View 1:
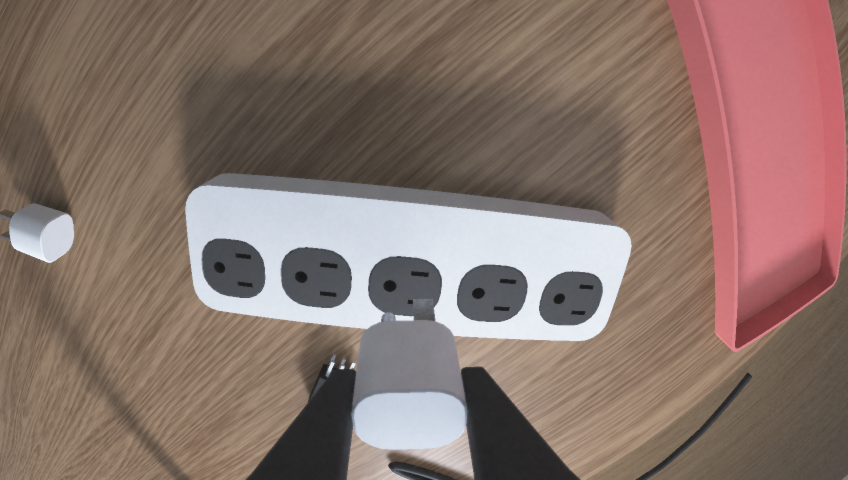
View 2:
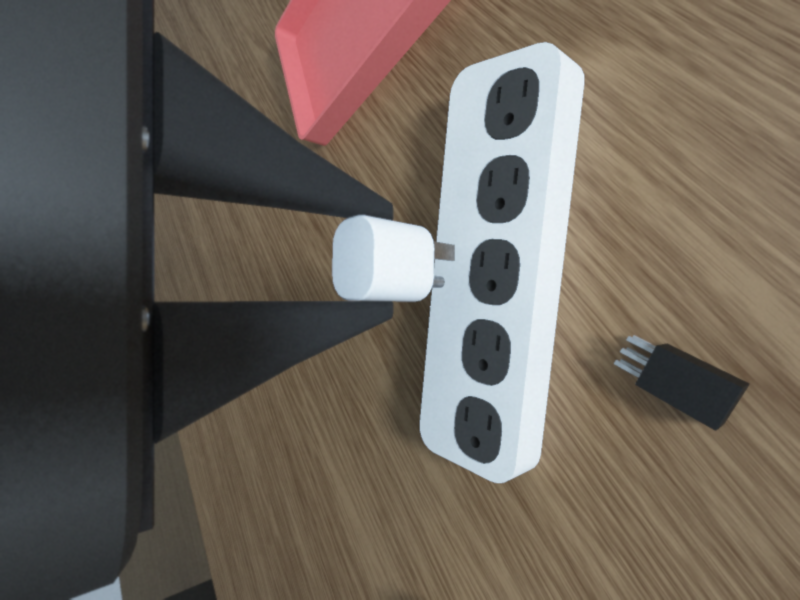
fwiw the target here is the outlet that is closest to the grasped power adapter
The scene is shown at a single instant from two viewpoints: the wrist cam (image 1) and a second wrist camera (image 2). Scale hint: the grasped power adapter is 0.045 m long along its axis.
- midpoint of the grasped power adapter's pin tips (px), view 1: (406, 317)
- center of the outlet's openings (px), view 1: (404, 287)
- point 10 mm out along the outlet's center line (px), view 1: (404, 300)
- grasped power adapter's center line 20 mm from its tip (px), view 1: (407, 357)
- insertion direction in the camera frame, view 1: [-0.03, -0.37, 0.93]
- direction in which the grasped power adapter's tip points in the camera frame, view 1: [-0.04, -0.41, 0.91]
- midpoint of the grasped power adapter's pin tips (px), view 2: (441, 267)
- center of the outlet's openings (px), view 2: (492, 272)
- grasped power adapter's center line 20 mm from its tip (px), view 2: (405, 263)
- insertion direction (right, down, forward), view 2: [0.73, 0.00, 0.69]
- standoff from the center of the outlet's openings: 28.5 mm
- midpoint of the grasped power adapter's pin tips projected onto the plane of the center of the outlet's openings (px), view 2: (484, 270)
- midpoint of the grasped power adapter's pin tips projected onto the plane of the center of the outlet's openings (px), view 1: (406, 276)
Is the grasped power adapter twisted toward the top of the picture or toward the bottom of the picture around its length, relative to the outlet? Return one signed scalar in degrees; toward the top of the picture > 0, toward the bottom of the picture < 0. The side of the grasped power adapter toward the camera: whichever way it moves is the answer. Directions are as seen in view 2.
7
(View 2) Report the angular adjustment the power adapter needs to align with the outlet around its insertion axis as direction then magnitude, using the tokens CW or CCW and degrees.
CW 7
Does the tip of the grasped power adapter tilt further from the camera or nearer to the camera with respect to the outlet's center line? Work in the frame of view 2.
further
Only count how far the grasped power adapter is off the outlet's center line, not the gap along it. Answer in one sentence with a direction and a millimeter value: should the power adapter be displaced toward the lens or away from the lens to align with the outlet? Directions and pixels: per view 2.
It should be displaced 4.6 mm toward the lens.
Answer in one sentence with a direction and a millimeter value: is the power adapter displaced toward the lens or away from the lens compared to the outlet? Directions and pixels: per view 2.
It is displaced 4.6 mm away from the lens.
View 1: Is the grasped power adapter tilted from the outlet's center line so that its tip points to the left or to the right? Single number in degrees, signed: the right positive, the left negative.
-1
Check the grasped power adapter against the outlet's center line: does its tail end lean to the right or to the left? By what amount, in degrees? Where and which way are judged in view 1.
right, 1°
